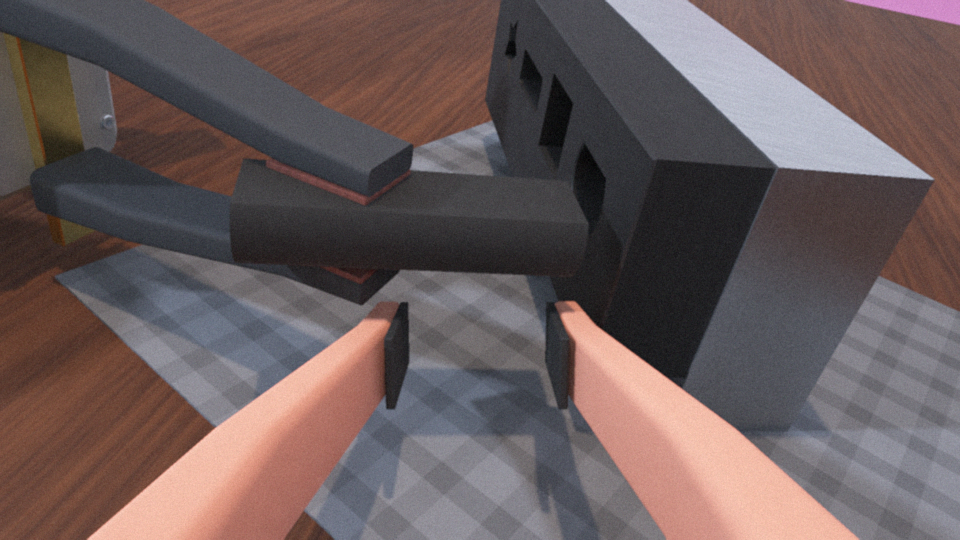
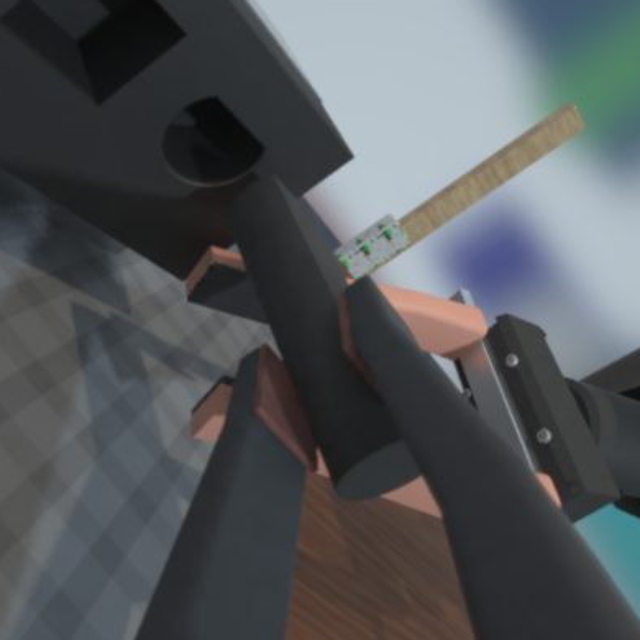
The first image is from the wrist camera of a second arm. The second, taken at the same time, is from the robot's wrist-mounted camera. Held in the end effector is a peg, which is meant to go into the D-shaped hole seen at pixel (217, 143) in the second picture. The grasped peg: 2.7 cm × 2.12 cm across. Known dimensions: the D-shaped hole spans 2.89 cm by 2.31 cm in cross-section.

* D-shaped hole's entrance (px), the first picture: (586, 186)
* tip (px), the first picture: (570, 226)
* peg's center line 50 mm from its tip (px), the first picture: (381, 215)
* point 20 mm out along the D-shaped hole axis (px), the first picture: (521, 182)
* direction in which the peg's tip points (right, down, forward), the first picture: [0.98, 0.04, 0.20]
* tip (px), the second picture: (273, 211)
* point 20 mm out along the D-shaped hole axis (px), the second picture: (237, 190)
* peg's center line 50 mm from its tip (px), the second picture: (336, 345)
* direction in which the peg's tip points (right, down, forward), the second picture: [-0.38, -0.73, 0.57]
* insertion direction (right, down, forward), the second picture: [-0.38, -0.73, 0.57]
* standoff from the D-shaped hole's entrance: 10.6 mm
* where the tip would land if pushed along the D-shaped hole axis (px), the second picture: (262, 188)
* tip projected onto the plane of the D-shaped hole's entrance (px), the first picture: (608, 228)
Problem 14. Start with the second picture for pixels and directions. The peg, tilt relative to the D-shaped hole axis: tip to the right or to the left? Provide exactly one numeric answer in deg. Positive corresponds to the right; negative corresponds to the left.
0.0
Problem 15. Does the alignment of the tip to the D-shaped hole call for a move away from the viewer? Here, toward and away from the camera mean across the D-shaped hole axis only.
no
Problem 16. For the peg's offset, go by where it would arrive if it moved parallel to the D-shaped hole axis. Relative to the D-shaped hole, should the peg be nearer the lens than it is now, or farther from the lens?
Nearer
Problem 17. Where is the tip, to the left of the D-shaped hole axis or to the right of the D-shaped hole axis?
right
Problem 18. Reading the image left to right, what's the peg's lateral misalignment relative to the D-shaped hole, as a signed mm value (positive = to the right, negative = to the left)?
+6.5 mm
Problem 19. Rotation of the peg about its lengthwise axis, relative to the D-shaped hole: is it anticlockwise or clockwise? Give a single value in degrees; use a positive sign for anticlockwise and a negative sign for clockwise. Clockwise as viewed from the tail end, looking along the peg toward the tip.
0.0
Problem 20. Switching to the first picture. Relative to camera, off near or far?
Near
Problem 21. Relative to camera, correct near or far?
Far
